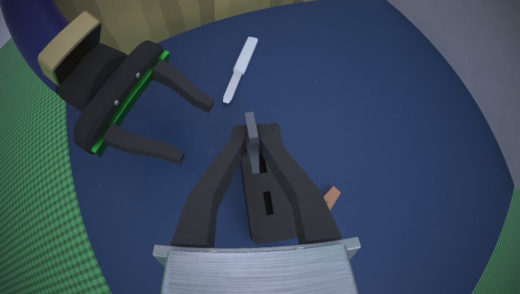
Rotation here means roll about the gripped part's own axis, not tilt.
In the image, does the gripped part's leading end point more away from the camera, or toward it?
Away

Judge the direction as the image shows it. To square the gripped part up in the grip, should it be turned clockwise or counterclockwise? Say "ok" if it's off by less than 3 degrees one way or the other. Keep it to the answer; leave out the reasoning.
Clockwise

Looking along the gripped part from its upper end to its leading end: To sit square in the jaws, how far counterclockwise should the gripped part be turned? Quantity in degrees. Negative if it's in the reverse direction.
-7.2

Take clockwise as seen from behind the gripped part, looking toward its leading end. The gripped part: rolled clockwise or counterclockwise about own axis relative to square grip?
Counterclockwise
